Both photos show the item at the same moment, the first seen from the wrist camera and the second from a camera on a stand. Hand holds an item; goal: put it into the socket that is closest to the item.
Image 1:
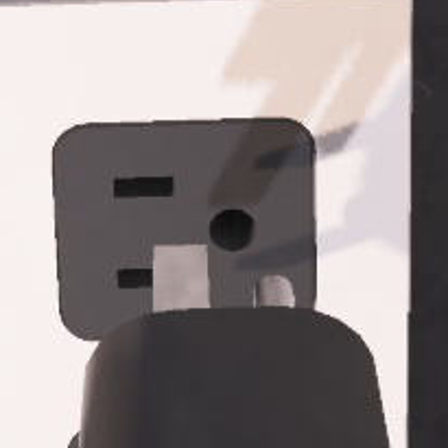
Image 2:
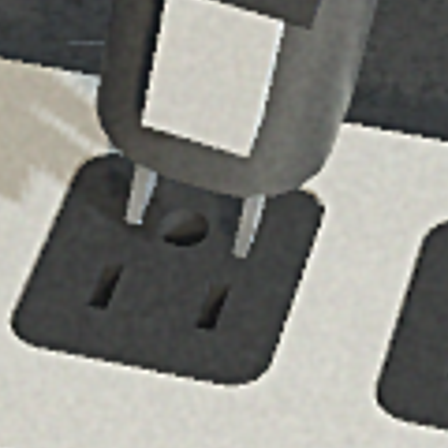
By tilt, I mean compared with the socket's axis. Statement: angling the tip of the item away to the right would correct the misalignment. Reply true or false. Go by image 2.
true
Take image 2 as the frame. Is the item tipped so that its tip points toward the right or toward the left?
Its tip points toward the left.
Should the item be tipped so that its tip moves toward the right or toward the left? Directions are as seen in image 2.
Its tip should move toward the right.
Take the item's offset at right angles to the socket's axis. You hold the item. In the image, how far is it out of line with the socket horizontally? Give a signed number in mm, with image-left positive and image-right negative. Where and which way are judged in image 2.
-4.1 mm
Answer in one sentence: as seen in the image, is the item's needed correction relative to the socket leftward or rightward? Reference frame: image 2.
Its needed correction is leftward.
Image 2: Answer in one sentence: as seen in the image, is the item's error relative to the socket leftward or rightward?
Its error is rightward.
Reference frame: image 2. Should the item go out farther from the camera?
No
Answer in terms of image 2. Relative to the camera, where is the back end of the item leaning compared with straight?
Toward the camera
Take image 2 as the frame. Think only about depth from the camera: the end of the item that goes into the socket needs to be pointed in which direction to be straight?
Toward the camera
